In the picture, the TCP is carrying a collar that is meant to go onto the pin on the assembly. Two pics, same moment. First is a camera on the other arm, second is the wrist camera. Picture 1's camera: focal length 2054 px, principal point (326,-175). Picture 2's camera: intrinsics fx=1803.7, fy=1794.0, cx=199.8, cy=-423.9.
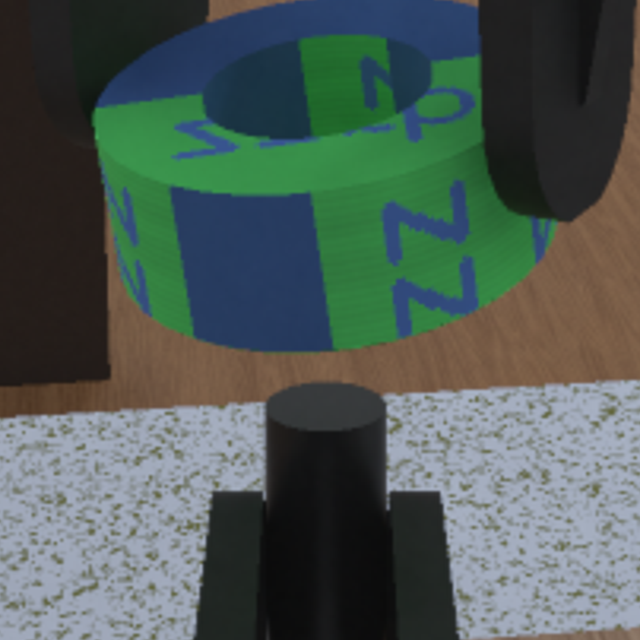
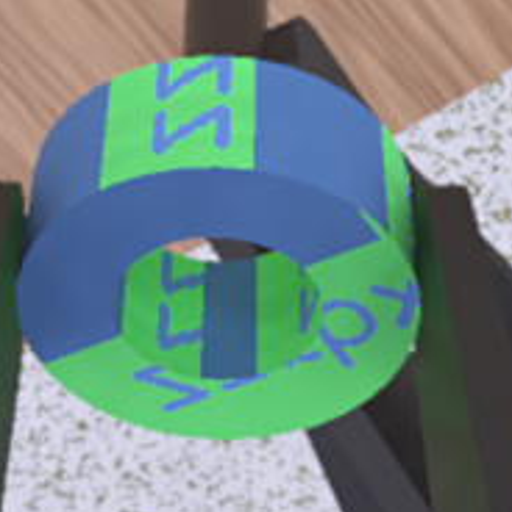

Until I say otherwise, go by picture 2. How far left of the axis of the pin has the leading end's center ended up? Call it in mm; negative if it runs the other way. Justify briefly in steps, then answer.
Leading end at (220,193), pin at (226,143)
Gap along the axis ≈ 12.4 mm
Pushed straight on, it lands at (221,114)
Its miss has a component of 5.7 px left
Scale that way ≈ 10.56 px/mm
Offset = 5.7 / 10.56 = 0.5 mm
Answer: 0.5
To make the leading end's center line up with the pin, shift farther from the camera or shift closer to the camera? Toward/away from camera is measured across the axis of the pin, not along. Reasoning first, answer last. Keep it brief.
Picture 2: leading end at (220,193), pin at (226,143)
Picture 1: leading end at (338,232), pin at (325,405)
Let g be the gap along the axis, d the offset away from picture 2's camera, and s the offset to the right in picture 2
s ≈ -0.5 mm
In picture 2 it looks 4.2 mm out along the axis: 0.55 g + 0.83 d = 4.2
In picture 1 it looks 12.6 mm out along the axis: 0.92 g - 0.34 d - 0.18 s = 12.6
Solving: g = 12.4 mm, d = -3.2 mm
Answer: Farther
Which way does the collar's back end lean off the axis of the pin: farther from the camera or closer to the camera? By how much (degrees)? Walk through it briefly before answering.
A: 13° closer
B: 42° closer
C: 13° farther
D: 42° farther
If it were straight, the collar would be seen about 35° from end-on
It's seen about 48° from end-on
Its back end leans 48 - 35 = 13° farther from the camera, so its leading end points closer to the camera
Answer: C
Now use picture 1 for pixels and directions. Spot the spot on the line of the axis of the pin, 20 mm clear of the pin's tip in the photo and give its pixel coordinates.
(324,144)
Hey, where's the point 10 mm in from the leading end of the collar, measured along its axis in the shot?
(321,112)
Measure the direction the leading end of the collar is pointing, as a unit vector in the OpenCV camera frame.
[0.13, 0.94, 0.30]
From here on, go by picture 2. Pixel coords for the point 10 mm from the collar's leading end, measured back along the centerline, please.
(218,287)
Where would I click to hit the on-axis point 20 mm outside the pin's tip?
(226,280)
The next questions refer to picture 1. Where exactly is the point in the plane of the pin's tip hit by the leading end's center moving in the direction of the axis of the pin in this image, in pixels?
(338,389)
